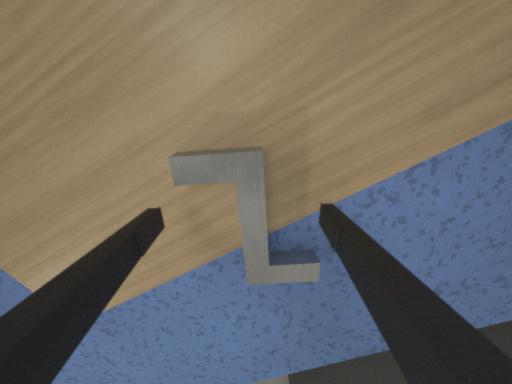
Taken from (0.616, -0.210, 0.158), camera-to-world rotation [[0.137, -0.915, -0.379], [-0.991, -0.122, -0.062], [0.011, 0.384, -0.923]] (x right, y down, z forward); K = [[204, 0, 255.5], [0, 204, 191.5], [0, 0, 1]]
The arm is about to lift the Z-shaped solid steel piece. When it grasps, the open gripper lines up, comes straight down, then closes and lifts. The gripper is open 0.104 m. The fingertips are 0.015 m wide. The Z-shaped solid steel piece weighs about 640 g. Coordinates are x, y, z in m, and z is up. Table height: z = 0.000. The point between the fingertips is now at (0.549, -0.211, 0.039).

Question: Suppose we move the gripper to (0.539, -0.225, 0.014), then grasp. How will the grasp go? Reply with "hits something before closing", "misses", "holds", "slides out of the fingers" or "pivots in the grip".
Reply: holds
